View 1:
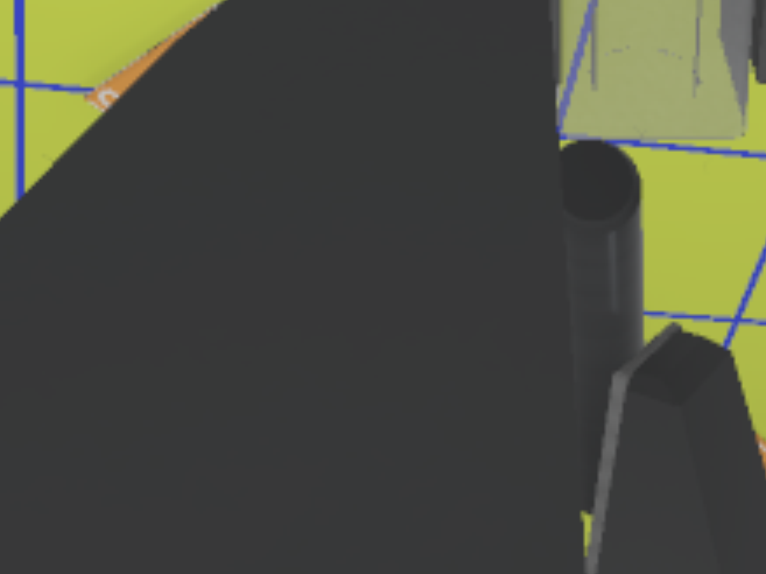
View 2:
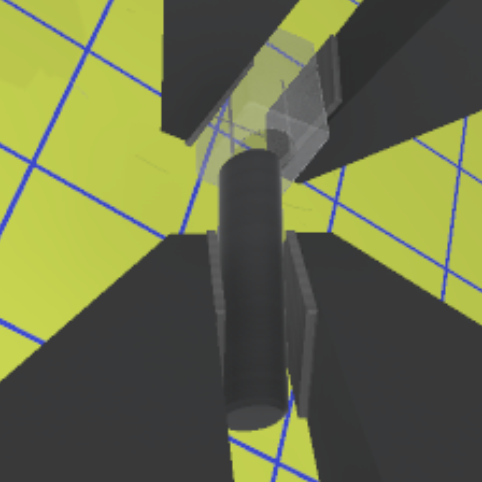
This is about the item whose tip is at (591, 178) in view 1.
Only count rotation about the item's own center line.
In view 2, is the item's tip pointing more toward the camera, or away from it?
Away
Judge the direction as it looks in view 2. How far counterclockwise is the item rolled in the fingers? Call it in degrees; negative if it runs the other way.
-28
